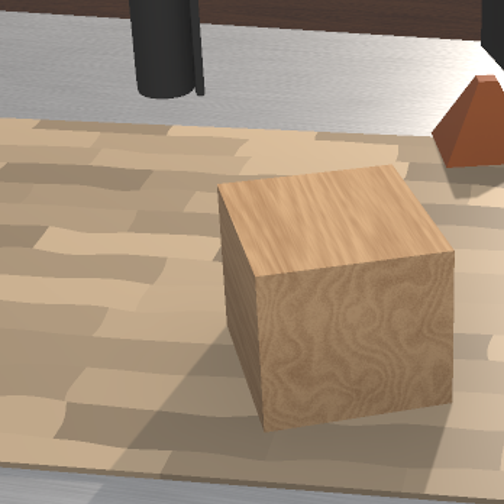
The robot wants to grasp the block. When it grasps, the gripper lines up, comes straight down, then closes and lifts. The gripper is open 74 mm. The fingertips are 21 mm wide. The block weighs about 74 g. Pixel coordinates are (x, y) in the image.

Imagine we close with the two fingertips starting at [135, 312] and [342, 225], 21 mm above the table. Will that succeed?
No.
